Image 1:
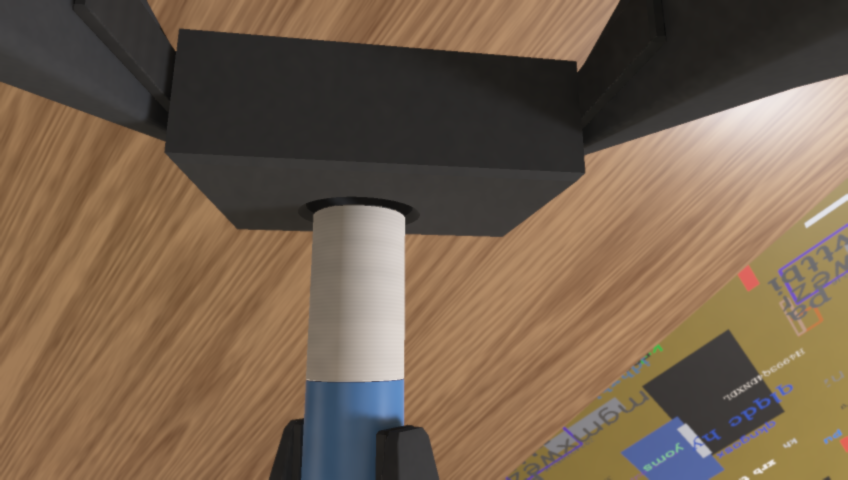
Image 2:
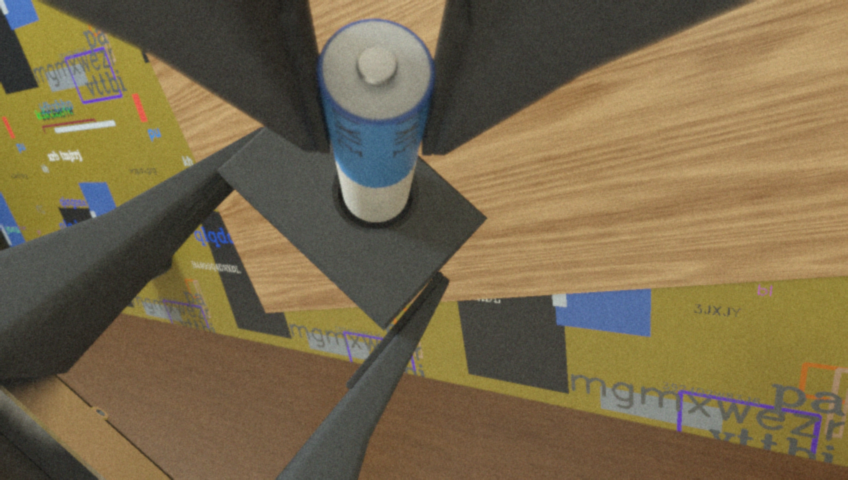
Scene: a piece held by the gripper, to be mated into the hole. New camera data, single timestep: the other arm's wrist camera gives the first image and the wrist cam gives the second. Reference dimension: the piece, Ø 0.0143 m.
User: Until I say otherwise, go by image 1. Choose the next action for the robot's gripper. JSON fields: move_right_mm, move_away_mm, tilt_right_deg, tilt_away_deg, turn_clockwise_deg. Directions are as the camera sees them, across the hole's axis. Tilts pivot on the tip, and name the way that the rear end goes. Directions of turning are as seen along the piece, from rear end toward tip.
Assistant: {"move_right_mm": 0.0, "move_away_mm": 0.0, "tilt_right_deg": 0, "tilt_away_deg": 0, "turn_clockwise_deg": 0}
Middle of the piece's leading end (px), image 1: (359, 215)
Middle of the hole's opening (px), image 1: (359, 215)
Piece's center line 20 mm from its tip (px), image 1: (356, 345)
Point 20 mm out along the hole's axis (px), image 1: (356, 344)
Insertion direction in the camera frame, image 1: [0.00, -0.98, 0.22]
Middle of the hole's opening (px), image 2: (375, 191)
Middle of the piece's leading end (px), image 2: (375, 191)
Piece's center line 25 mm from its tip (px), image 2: (376, 147)
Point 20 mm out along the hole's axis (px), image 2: (376, 158)
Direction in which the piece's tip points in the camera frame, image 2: [-0.10, 0.20, 0.98]
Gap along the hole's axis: 0.2 mm
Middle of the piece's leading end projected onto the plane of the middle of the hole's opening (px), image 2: (375, 191)
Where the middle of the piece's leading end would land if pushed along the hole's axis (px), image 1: (359, 215)
